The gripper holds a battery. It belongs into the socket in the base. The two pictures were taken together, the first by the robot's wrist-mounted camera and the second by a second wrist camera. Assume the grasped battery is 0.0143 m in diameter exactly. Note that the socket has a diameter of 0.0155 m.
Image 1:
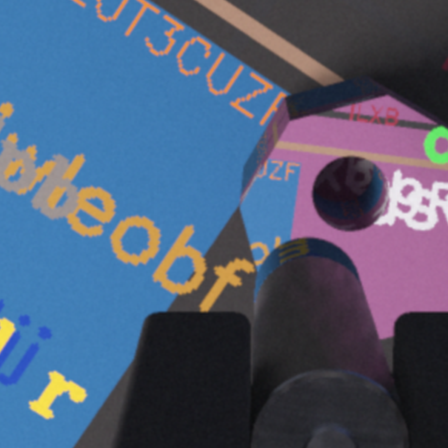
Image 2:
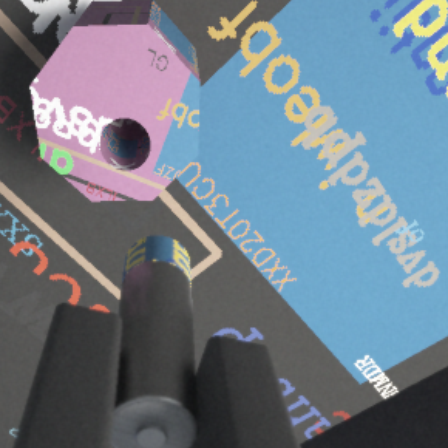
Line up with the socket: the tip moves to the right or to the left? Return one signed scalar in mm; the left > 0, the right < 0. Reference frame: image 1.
-12
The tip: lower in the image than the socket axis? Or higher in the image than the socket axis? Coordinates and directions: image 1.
Higher
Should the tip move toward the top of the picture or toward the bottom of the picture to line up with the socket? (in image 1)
Down
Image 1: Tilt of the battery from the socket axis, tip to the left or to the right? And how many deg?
Right, 0.4°
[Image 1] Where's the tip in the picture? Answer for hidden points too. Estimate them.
(307, 287)
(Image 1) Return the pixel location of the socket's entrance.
(350, 193)
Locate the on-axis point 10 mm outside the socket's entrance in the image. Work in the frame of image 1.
(355, 204)
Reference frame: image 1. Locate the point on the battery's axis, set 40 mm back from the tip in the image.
(323, 403)
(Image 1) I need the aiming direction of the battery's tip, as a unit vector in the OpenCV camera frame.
[0.00, -0.12, 0.99]
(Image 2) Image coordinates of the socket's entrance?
(125, 145)
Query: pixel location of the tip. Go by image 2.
(157, 264)
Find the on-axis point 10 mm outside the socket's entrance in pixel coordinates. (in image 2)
(123, 156)
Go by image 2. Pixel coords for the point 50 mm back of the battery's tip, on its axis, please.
(151, 432)
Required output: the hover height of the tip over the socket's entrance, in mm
66 mm
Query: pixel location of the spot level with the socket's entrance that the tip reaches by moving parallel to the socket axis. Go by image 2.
(161, 156)
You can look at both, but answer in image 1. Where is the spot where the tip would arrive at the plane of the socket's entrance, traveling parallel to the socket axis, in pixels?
(292, 190)
